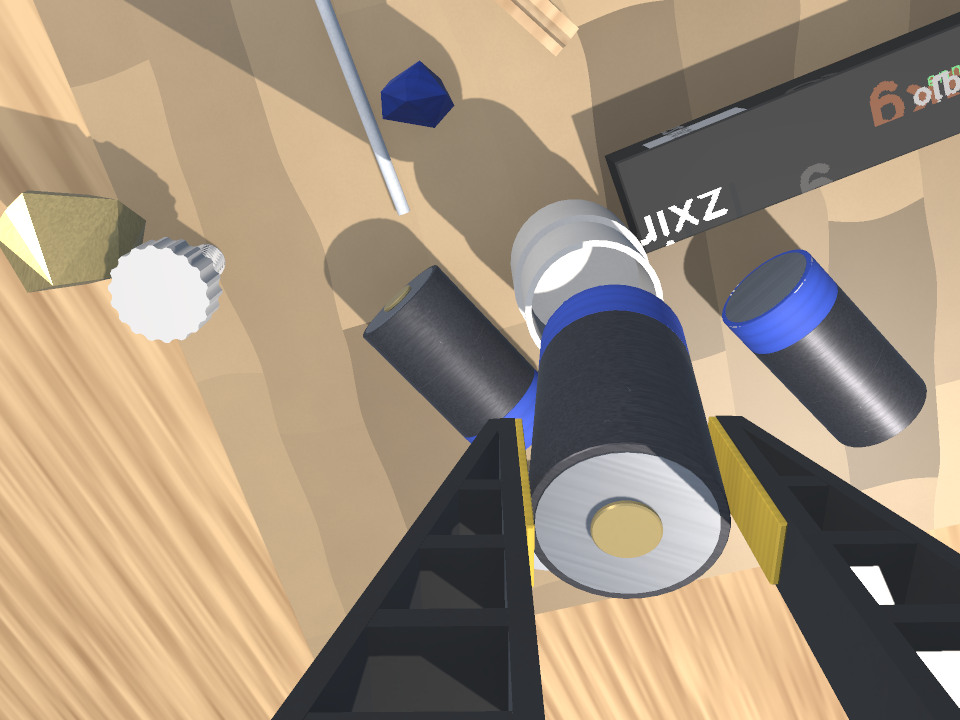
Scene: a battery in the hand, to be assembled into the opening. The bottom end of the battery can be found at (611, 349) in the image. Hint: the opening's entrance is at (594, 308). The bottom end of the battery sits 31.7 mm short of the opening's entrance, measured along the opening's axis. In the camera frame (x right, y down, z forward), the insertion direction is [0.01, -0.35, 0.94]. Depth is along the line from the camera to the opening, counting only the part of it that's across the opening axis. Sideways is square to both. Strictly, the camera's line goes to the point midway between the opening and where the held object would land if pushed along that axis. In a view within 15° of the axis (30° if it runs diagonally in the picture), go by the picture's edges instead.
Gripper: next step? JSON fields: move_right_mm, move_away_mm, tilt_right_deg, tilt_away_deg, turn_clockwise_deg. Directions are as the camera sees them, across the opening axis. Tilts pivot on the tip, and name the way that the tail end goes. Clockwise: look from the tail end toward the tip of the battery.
{"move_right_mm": 0.3, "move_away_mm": -0.2, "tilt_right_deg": 9, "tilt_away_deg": -5, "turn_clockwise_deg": 0}

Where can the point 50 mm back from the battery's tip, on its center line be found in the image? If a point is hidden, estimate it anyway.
(622, 484)

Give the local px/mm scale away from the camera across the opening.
3.5

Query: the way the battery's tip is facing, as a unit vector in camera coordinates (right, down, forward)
[0.12, -0.49, 0.87]

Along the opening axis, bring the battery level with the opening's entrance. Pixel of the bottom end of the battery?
(593, 309)
